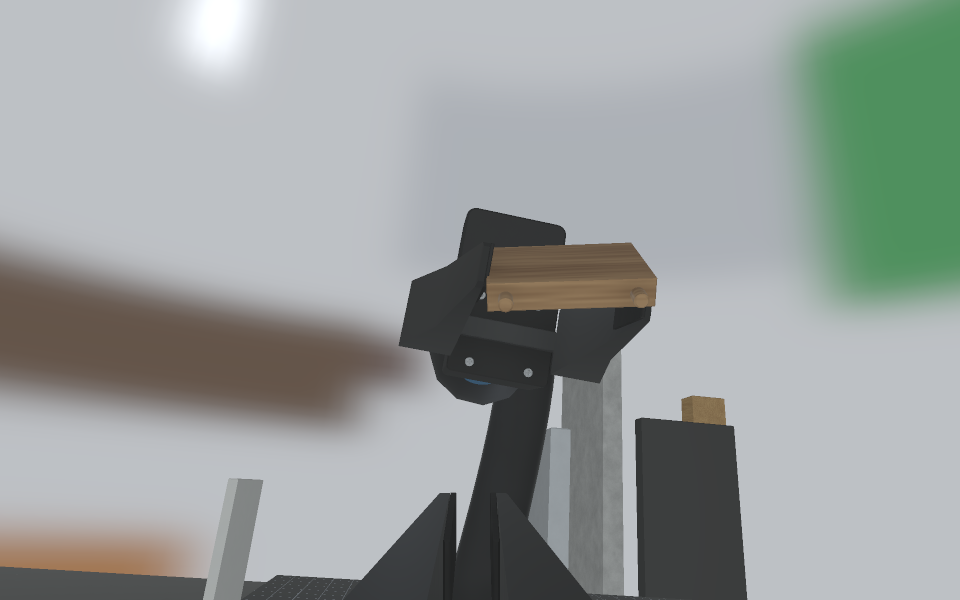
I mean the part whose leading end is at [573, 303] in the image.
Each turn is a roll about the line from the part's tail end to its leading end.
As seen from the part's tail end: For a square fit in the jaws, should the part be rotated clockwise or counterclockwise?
counterclockwise

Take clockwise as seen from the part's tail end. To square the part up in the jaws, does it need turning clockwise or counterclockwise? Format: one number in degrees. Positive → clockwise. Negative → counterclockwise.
-15.2

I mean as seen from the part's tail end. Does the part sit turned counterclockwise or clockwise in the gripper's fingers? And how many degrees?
15.2° clockwise

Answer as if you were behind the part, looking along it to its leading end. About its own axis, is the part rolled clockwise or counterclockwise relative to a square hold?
clockwise
